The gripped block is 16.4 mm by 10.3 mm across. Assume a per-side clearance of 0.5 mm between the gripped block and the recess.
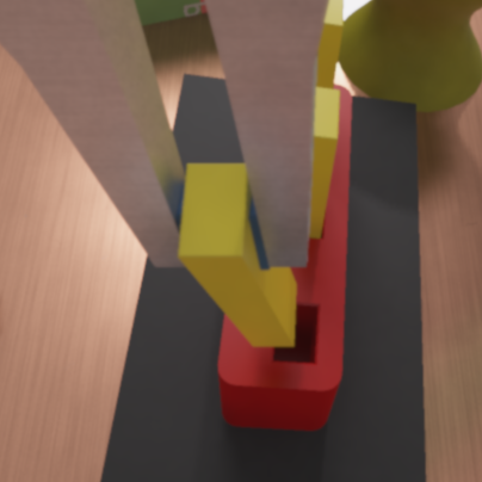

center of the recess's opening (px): (296, 331)
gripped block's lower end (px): (275, 315)
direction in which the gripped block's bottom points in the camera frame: [0.00, 0.31, 0.95]
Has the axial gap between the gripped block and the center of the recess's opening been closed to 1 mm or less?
no
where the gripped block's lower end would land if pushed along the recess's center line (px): (273, 335)
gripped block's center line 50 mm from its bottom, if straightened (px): (285, 200)
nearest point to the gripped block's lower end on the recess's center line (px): (299, 311)
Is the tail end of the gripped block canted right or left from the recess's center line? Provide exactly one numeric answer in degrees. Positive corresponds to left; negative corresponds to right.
9
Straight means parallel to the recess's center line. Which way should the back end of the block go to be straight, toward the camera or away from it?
Away from the camera, by 12°.
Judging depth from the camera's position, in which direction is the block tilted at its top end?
Toward the camera's position
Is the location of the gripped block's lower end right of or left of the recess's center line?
left
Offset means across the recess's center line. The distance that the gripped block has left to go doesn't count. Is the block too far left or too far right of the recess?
left
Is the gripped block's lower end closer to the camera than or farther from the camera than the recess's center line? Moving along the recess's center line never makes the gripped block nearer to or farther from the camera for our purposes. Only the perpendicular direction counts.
closer
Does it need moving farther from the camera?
Yes.
